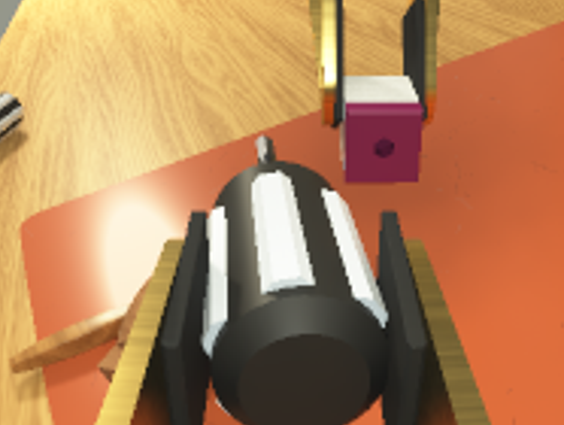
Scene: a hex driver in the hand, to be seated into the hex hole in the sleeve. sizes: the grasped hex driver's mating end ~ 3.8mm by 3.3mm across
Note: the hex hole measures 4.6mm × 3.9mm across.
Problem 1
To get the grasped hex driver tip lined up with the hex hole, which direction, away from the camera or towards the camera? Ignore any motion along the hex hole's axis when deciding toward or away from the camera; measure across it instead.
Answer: Away

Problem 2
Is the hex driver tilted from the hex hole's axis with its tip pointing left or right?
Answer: Left

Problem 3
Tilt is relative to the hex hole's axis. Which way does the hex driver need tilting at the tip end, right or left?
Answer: Right

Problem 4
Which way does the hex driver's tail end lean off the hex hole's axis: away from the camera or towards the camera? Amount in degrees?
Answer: Towards, 2 degrees

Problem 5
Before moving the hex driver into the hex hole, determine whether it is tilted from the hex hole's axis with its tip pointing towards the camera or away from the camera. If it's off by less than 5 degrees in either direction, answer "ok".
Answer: ok

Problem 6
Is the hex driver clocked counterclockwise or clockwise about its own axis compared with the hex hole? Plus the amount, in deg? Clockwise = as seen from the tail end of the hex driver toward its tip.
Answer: Unclear from this view: somewhere between 33 degrees clockwise and 8 degrees counterclockwise. A closer look or another angle would help.

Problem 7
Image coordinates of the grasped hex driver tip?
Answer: (264, 143)

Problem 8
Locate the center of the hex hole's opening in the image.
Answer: (383, 148)

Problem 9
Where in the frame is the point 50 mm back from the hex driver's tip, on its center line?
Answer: (284, 266)

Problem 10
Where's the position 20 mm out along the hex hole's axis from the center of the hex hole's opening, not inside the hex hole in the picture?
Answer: (395, 192)

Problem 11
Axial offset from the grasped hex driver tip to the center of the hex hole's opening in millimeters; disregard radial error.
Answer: 0.3 mm

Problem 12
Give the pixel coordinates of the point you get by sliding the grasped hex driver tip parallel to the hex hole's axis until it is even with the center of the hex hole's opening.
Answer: (264, 142)
